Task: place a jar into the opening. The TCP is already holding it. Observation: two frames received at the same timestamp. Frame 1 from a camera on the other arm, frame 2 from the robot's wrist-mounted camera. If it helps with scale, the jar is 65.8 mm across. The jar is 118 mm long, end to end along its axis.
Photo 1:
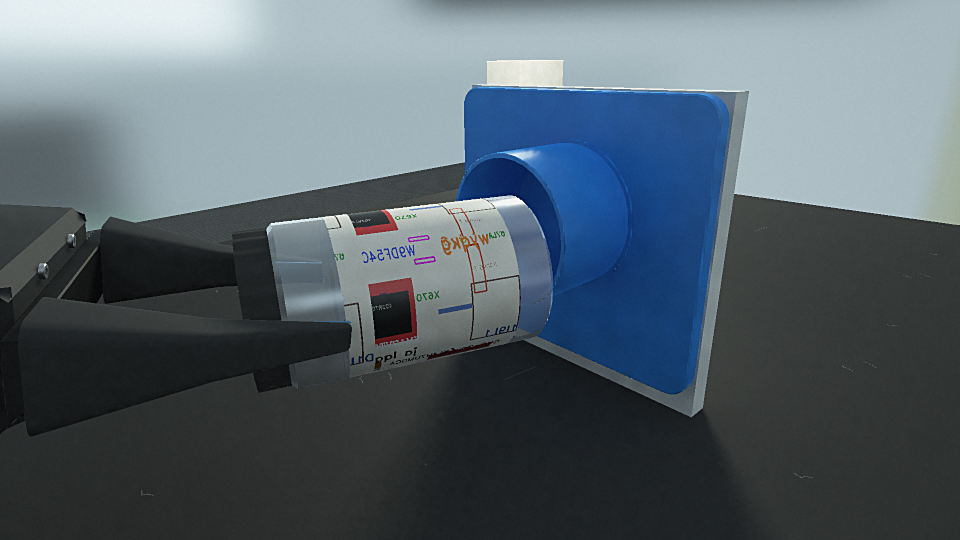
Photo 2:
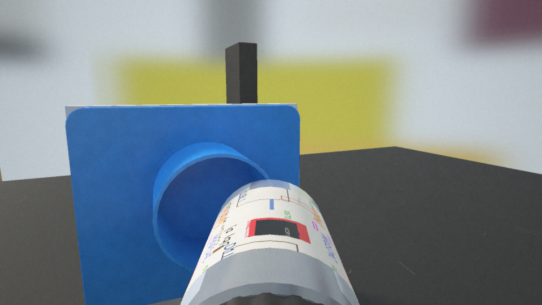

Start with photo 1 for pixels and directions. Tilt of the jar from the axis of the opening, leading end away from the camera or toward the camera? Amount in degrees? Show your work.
If it were straight, the jar would be seen about 47° from end-on
It's seen about 66° from end-on
Its tail end leans 66 - 47 = 19° away from the camera, so its leading end points toward the camera
=> 19° toward
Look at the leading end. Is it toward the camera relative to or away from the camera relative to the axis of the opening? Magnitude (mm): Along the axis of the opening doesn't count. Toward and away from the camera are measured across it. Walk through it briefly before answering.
Photo 1: leading end at (520, 266), opening at (504, 231)
Photo 2: leading end at (269, 230), opening at (219, 215)
Let g be the gap along the axis, d the offset away from photo 1's camera, and s the offset downward in photo 1
s ≈ 18.3 mm
In photo 1 it looks -2.8 mm out along the axis: 0.74 g + 0.67 d - 0.03 s = -2.8
In photo 2 it looks 21.9 mm across the axis (right is positive): -1.0 d = 21.9
Solving: g = 16.8 mm, d = -21.9 mm
=> 21.9 mm toward
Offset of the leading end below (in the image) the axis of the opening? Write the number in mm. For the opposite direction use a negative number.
18.3
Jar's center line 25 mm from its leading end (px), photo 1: (469, 275)
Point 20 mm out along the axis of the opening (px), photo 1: (474, 240)
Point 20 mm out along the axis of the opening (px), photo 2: (226, 227)
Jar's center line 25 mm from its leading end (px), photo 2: (269, 250)
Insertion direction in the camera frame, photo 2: [-0.34, -0.16, 0.93]
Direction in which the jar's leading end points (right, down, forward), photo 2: [0.00, -0.18, 0.98]
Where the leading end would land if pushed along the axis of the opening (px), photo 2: (261, 220)
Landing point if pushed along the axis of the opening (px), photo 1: (544, 258)
